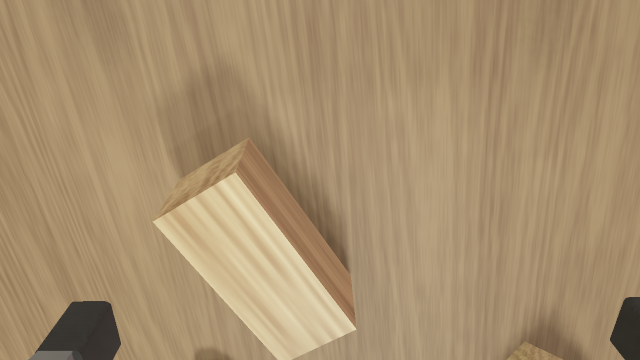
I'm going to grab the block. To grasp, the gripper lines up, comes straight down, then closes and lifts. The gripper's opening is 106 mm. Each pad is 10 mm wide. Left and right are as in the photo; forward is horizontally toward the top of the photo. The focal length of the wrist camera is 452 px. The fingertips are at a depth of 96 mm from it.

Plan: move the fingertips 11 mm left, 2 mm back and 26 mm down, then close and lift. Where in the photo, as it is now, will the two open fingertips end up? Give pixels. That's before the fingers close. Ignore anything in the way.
(116, 258) and (512, 255)

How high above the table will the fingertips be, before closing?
29 mm

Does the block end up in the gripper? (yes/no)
no

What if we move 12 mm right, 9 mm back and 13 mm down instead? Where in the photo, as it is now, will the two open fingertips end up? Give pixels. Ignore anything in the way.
(194, 313) and (622, 309)
